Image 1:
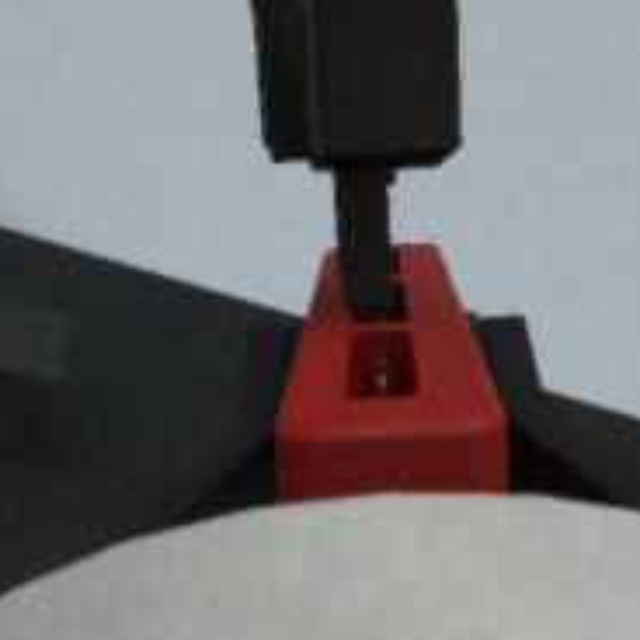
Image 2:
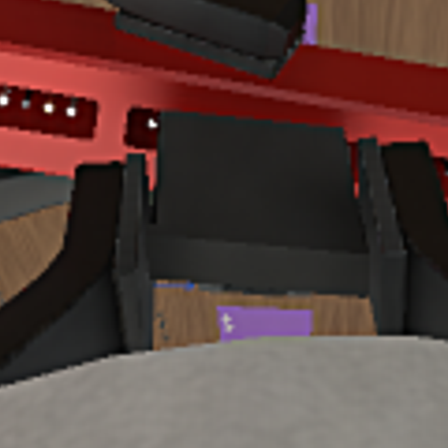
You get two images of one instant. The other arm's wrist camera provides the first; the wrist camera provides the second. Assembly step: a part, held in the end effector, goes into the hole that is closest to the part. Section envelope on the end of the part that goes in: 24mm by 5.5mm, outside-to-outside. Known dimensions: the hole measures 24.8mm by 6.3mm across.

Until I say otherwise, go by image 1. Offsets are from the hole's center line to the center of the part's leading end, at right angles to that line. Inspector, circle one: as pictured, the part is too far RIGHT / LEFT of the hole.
Left
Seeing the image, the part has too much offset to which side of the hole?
The left
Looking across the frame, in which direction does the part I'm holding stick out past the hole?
To the left.
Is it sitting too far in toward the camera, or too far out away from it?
Too far out away from it
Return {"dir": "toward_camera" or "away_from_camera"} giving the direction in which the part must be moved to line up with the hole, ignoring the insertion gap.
{"dir": "toward_camera"}
